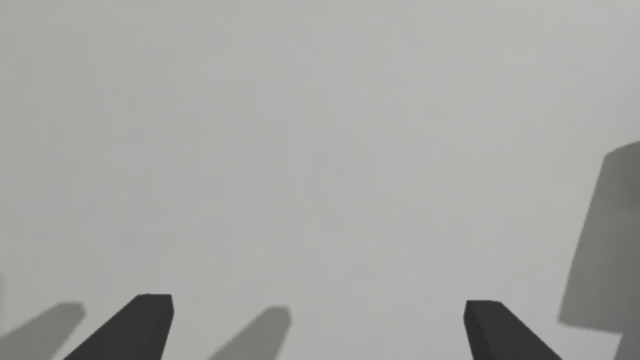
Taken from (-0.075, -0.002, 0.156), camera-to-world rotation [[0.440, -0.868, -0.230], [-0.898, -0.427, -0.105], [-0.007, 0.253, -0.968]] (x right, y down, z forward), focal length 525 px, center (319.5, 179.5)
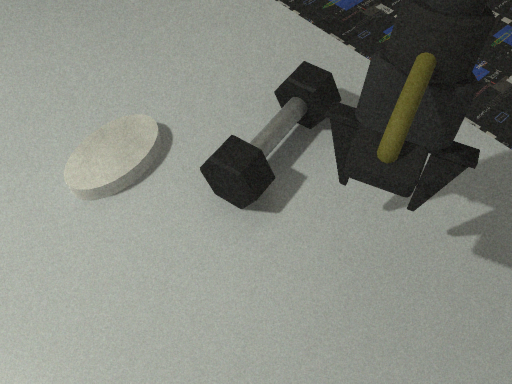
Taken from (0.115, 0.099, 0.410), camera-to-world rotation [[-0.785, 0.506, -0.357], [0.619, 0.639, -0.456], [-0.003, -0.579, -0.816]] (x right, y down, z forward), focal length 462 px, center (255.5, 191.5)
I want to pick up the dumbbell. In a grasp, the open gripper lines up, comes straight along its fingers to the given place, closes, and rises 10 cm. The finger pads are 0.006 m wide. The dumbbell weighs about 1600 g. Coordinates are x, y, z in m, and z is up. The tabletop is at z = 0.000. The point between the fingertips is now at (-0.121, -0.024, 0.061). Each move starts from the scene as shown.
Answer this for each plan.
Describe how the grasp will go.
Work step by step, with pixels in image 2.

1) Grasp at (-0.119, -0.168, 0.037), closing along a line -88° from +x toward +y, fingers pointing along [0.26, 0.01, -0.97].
Open fingertips: (256, 110) and (291, 139)
Their height above the table: 0.037 m
Way in: clear.
The fingers overlap it by 0.007 m from their tips.
They meet a corner or a slope.
That's too steep for friction to hold.
Answer: It slips out of the fingers as they lift.

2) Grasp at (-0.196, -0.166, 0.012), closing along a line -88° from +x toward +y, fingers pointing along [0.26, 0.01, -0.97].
Open fingertips: (306, 98) and (340, 124)
Their height above the table: 0.012 m
Way in: a finger hits the dumbbell at (312, 73).
Answer: A finger hits the dumbbell on the way in.
